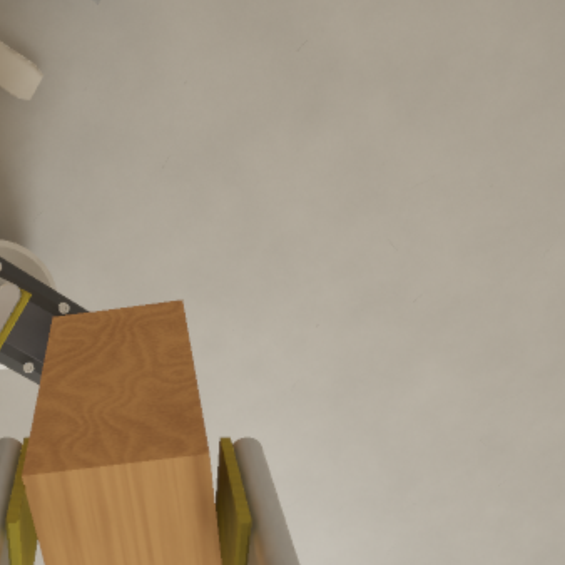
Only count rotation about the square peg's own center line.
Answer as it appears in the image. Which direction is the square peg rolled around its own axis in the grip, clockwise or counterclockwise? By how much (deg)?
8° counterclockwise

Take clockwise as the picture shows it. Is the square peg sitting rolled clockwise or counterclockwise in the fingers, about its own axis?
Counterclockwise
